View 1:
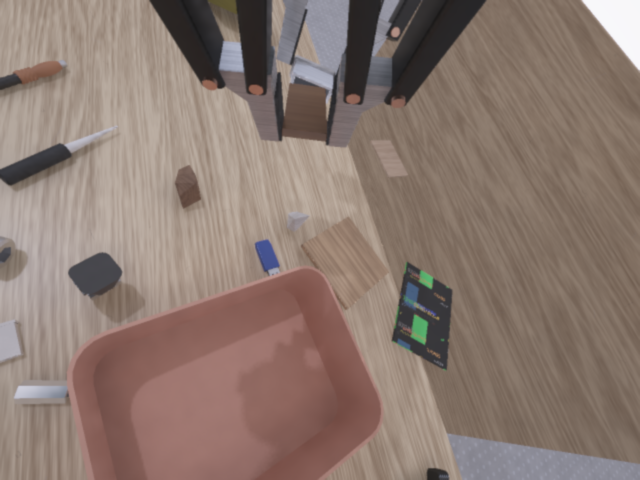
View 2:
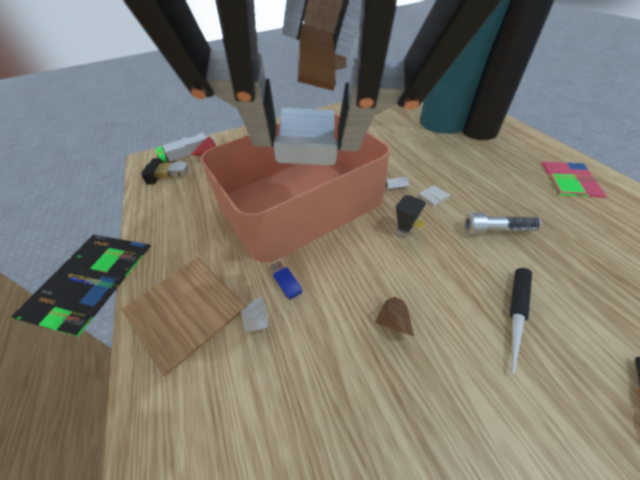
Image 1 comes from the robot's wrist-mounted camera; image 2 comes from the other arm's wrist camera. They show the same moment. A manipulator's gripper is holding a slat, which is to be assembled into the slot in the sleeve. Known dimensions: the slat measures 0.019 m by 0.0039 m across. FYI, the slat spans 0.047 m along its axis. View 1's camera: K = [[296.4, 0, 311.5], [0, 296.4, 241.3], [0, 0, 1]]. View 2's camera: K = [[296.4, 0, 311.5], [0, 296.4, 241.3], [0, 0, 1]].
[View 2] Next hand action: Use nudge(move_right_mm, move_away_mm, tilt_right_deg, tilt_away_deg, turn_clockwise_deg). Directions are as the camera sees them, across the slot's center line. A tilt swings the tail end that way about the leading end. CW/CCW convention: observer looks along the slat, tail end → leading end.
nudge(-3.2, 5.9, 2, 0, 13)
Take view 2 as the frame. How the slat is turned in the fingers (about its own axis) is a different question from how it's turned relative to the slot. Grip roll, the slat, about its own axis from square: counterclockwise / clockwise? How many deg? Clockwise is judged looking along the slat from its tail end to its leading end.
Clockwise, 3°
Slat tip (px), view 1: x=307, y=89
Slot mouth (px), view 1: x=310, y=88
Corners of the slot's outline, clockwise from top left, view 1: x=295, y=76, x=329, y=90, x=325, y=100, x=292, y=86
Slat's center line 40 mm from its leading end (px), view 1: x=304, y=126
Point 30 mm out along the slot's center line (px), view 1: x=308, y=112
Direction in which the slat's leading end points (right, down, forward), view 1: [0.01, -0.75, 0.66]
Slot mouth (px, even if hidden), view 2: x=308, y=117
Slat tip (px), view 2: x=316, y=83
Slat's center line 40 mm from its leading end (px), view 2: x=316, y=38
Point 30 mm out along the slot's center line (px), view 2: x=310, y=79
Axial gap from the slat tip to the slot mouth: 18.0 mm
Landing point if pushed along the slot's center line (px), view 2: x=315, y=107
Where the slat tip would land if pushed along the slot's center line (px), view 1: x=308, y=76
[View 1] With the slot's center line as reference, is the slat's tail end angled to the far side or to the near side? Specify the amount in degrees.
0°
